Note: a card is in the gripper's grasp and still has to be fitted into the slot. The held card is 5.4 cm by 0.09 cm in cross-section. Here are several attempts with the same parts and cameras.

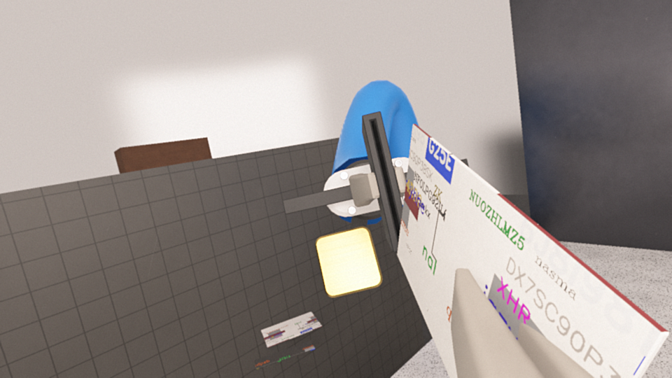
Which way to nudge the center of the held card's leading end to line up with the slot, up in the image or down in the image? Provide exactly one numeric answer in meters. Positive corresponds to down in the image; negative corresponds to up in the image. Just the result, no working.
-0.006
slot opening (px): (386, 181)

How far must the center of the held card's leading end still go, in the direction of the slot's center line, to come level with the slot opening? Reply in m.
Unclear from nearly end-on: probably 0.015 to 0.031 m. A look from the side would help.

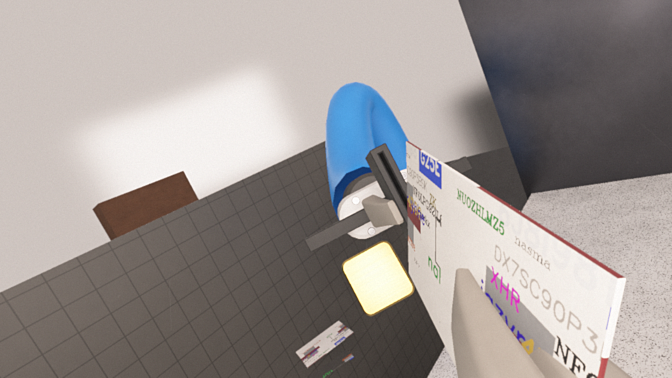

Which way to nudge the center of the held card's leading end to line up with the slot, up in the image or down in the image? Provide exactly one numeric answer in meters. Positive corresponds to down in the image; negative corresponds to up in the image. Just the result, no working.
0.000
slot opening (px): (408, 206)

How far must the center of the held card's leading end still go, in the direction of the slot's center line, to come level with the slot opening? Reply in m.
Unclear from nearly end-on: probably 0.020 to 0.037 m. A look from the side would help.

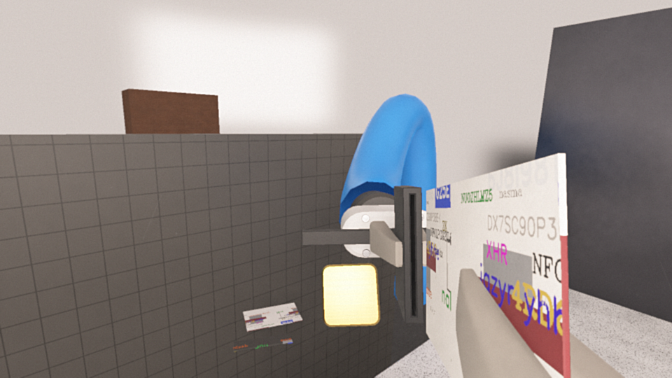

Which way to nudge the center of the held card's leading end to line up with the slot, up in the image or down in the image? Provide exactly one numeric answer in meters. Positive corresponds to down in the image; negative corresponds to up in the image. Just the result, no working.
0.003
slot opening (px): (413, 255)
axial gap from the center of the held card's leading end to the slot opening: 0.020 m

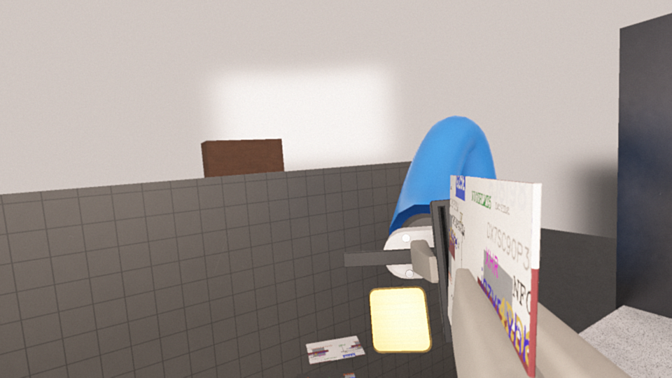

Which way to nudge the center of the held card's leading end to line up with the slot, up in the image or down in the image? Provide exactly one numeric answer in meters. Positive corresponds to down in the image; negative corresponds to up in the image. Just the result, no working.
0.013
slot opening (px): (448, 270)

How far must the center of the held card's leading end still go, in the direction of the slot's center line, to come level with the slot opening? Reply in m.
Unclear from nearly end-on: probably 0.013 to 0.030 m. A look from the side would help.

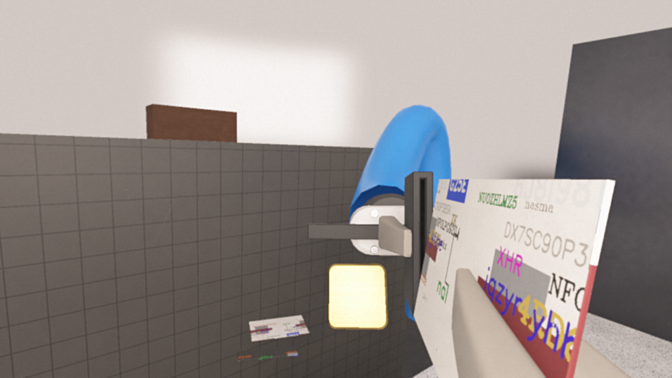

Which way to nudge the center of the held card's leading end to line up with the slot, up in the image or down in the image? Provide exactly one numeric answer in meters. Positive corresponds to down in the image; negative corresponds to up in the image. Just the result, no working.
0.000
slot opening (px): (422, 244)

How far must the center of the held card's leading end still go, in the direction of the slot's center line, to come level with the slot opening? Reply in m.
Unclear from nearly end-on: probably 0.007 to 0.022 m. A look from the side would help.

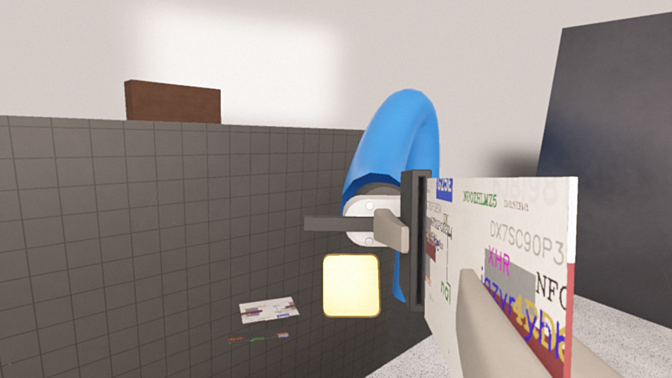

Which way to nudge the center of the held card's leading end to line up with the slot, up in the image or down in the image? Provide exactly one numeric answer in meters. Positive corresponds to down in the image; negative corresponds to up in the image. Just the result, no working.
0.000
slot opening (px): (420, 241)

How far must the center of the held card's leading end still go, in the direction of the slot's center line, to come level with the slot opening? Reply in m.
Unclear from nearly end-on: probably 0.009 to 0.025 m. A look from the side would help.

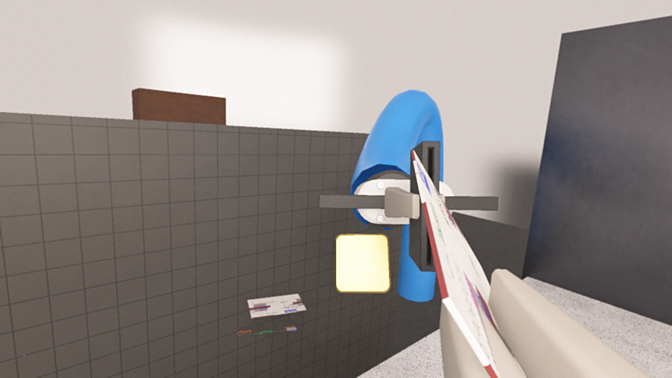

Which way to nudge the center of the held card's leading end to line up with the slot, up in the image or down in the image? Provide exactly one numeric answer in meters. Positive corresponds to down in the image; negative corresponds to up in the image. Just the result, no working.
0.000
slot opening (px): (430, 206)

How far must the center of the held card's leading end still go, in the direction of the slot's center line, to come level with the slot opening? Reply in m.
Unclear from nearly end-on: probably 0.025 to 0.043 m. A look from the side would help.

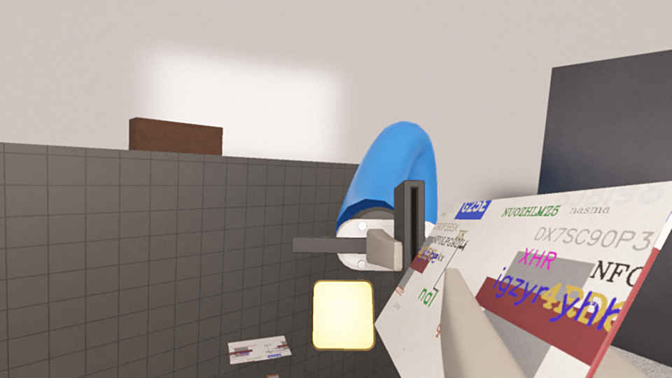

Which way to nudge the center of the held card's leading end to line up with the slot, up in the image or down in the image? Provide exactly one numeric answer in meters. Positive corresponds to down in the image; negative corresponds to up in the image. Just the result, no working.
-0.002
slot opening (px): (414, 257)

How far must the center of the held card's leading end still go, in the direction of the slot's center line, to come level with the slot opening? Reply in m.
Unclear from nearly end-on: probably 0.000 to 0.013 m. A look from the side would help.
